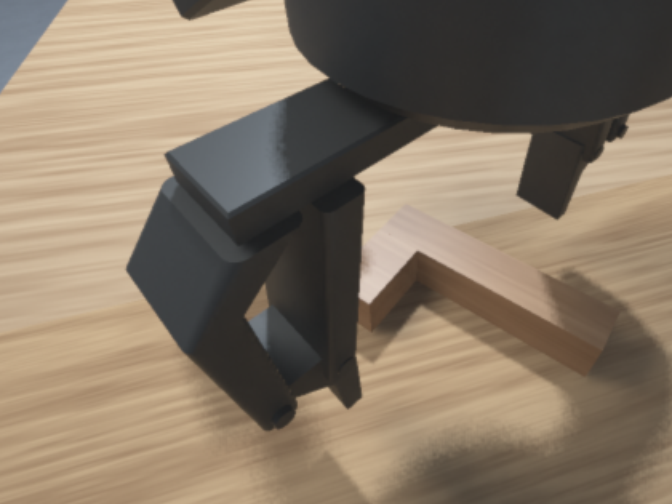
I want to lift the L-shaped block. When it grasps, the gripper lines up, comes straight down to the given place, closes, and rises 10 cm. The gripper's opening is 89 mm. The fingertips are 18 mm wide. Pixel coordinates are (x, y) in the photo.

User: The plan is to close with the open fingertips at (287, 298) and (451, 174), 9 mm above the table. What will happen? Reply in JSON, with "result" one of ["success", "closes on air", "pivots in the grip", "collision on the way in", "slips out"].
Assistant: {"result": "slips out"}
